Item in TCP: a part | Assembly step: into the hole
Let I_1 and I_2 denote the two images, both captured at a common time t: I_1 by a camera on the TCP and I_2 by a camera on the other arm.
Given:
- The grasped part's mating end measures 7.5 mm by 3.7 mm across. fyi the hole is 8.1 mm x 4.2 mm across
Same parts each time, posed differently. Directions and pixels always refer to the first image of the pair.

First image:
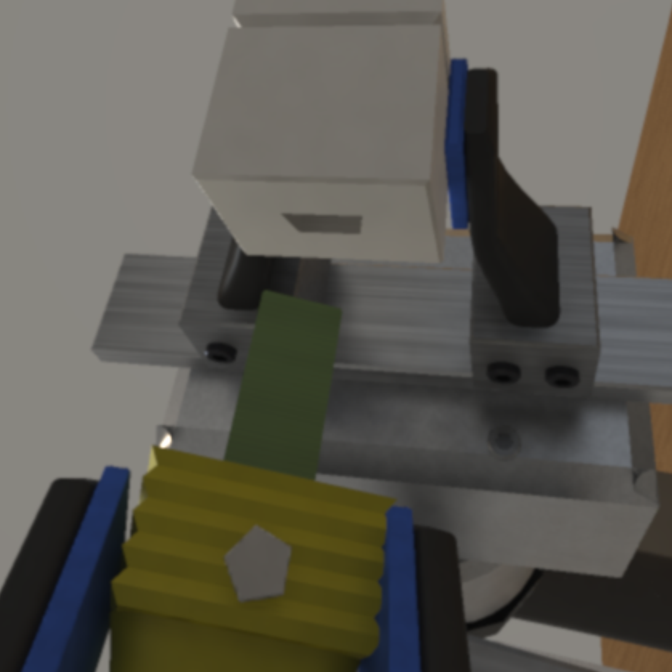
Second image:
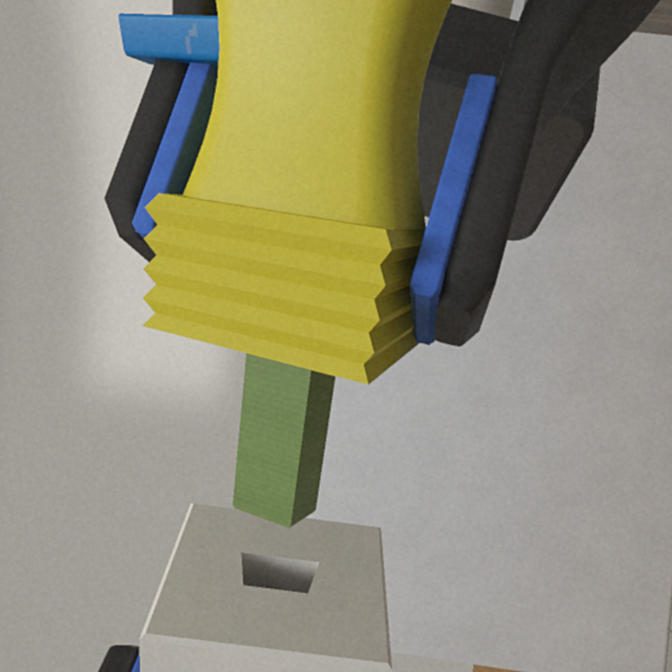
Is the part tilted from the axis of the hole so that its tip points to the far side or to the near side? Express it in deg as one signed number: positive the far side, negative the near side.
+8
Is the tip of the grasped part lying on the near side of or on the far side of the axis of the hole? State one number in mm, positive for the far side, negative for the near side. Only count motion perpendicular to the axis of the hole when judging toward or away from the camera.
+0.8
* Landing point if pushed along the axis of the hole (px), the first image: (312, 225)

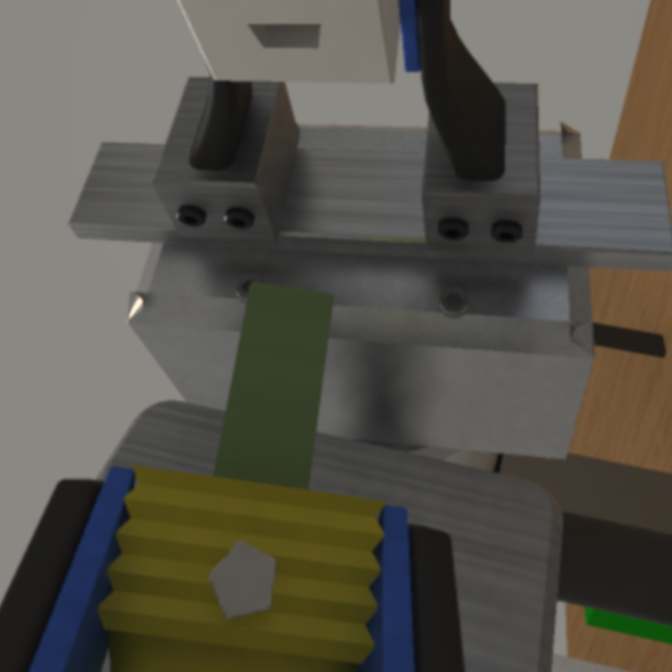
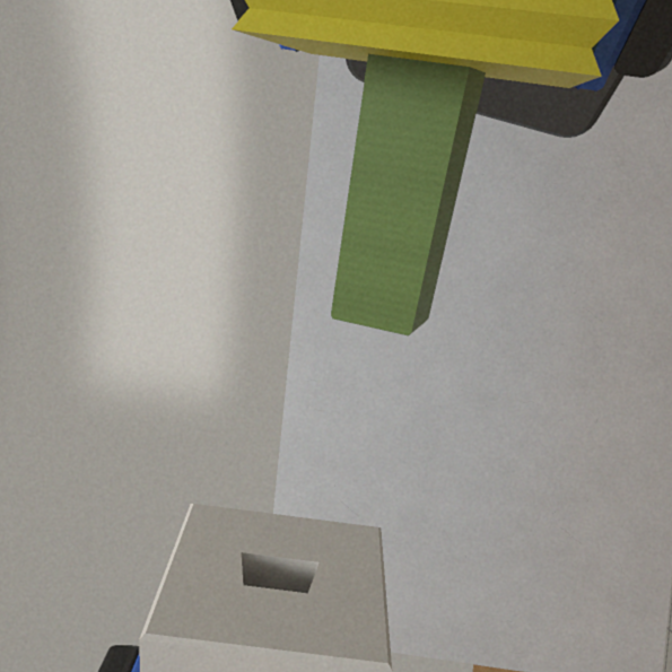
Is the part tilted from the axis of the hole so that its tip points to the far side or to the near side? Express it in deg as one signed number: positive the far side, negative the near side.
0
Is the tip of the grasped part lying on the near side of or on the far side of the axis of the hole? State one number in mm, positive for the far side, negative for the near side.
+0.2
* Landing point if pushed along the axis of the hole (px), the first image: (332, 45)

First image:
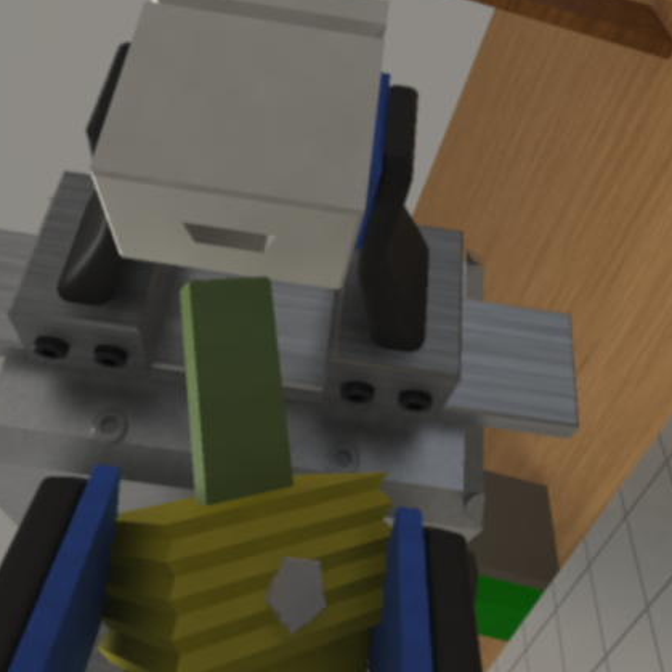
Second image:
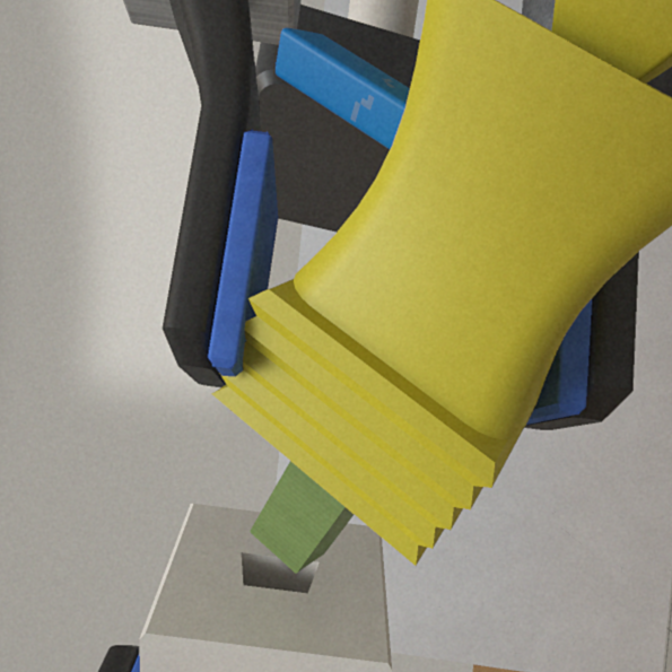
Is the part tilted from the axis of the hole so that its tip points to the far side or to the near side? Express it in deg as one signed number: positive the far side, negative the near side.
-10
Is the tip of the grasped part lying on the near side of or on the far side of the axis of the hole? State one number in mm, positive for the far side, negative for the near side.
-0.1
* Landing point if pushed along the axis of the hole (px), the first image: (230, 238)
